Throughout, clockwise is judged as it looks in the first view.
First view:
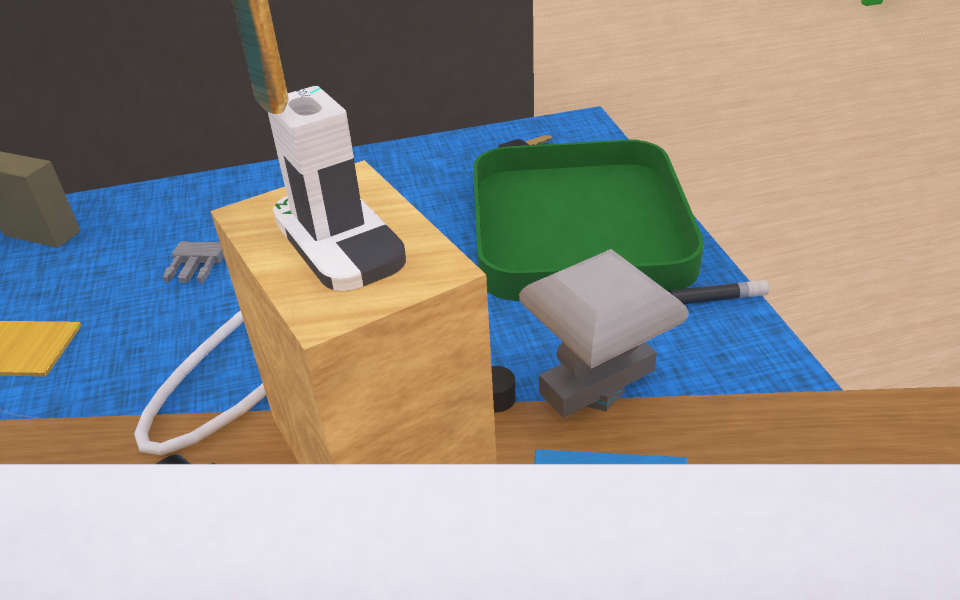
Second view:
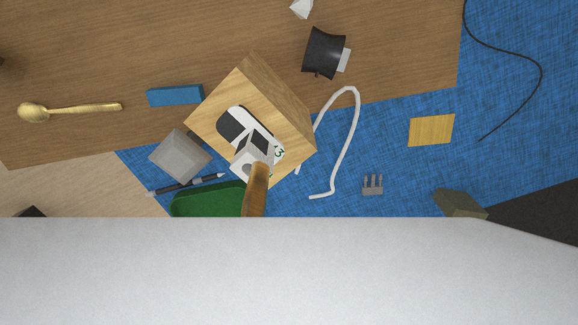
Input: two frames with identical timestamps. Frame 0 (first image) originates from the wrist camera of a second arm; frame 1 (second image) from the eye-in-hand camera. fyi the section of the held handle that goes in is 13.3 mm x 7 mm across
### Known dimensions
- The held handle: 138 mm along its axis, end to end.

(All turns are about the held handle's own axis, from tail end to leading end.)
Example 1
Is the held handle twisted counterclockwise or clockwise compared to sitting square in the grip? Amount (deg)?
Clockwise, 28 deg

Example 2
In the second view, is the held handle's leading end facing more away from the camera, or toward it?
Away
